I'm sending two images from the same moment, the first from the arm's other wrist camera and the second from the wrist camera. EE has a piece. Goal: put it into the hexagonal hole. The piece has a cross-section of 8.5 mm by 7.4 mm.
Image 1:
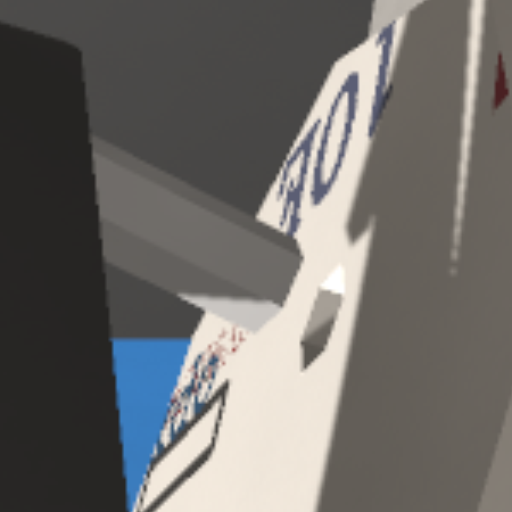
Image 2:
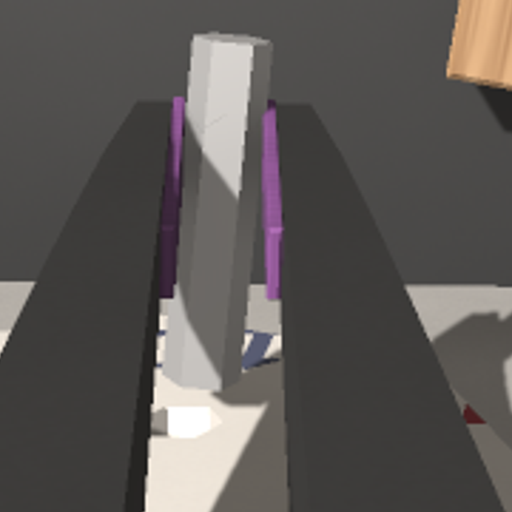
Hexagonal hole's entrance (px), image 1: [322, 317]
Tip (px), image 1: [276, 286]
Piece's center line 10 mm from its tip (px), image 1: [167, 232]
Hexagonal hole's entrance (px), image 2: [179, 421]
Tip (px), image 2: [201, 377]
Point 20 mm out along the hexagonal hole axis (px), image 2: [169, 242]
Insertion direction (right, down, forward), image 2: [0.05, 0.99, 0.13]
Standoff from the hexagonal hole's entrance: 5 mm
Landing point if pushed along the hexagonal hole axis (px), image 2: [203, 422]
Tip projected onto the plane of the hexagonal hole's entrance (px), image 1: [334, 305]

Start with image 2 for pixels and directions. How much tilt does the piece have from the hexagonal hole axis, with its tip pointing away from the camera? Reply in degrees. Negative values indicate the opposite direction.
-2

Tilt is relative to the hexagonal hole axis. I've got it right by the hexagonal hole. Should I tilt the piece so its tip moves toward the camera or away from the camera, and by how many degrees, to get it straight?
Tip away from the camera, 2°

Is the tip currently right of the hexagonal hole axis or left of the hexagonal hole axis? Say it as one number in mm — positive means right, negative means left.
+3

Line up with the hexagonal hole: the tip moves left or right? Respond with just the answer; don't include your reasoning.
Left

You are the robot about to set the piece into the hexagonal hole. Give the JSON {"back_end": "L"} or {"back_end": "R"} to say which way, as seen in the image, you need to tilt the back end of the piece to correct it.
{"back_end": "L"}

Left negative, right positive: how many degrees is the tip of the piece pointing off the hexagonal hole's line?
-8°

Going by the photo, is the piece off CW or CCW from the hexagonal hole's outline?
It's off 10° CCW.

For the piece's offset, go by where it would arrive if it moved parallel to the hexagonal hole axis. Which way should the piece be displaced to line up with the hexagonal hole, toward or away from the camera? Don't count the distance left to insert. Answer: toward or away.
away

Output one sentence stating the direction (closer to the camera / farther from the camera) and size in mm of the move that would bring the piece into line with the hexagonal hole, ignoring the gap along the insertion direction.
Move it 1 mm farther from the camera.

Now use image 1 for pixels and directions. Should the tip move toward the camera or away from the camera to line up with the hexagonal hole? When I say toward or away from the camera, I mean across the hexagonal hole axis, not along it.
Away

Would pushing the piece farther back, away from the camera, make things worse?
No

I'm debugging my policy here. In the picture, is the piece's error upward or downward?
Upward

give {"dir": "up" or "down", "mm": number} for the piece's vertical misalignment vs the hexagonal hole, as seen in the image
{"dir": "up", "mm": 1}
